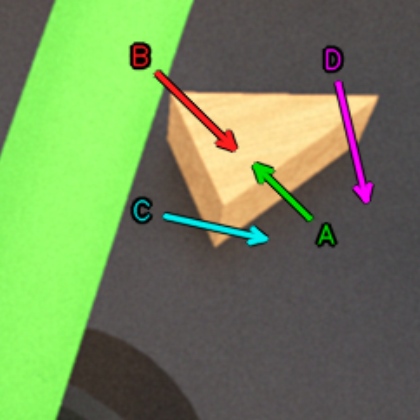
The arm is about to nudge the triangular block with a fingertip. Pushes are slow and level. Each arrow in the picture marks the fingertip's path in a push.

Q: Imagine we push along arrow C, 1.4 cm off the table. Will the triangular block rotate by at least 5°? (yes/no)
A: yes

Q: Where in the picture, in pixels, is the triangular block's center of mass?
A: (253, 151)

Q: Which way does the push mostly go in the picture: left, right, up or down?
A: right

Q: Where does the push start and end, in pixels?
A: From (165, 216) to (264, 238)
